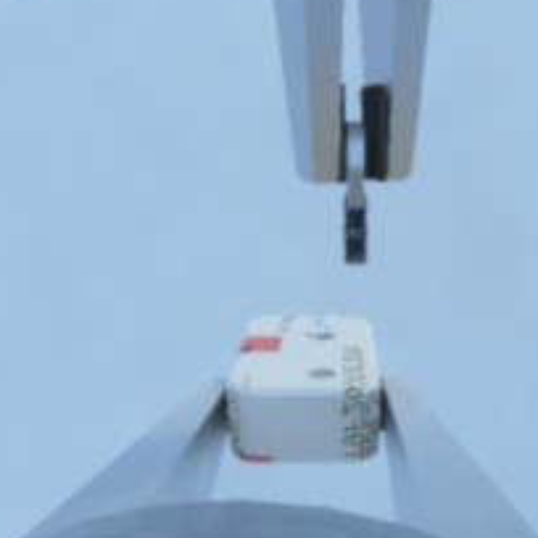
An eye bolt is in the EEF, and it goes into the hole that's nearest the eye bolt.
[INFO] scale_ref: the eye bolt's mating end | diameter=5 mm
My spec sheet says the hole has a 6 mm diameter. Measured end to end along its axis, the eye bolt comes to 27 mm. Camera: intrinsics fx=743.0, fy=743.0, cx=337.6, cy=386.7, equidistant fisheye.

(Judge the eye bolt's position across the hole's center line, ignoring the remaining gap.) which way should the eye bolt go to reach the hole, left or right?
left

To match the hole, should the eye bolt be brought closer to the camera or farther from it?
Farther

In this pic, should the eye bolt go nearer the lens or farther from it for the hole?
Farther

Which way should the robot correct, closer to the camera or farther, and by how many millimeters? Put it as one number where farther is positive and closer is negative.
+4.7 mm
